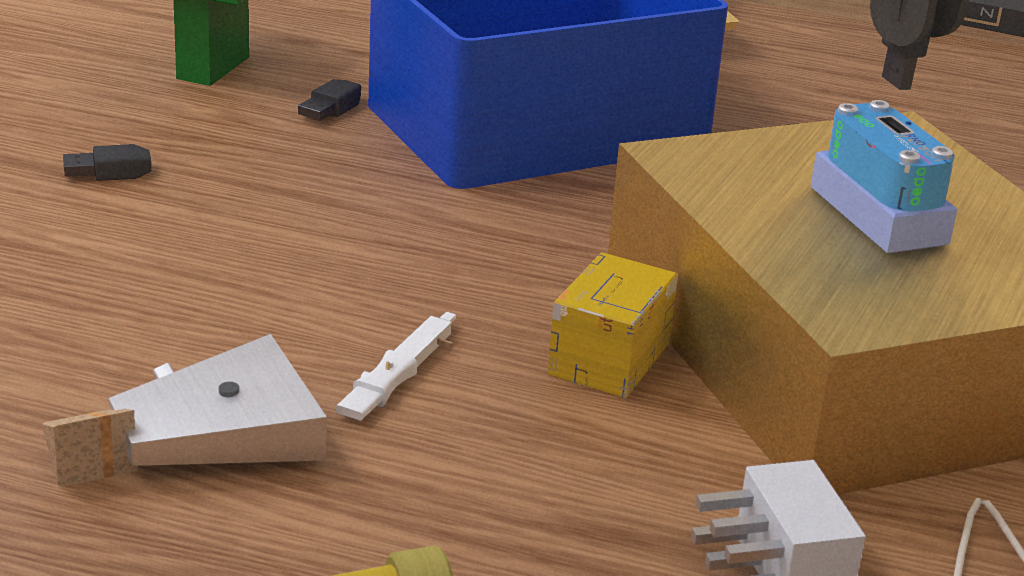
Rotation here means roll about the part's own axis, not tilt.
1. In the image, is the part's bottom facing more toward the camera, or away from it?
away

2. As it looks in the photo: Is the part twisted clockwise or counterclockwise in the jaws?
clockwise
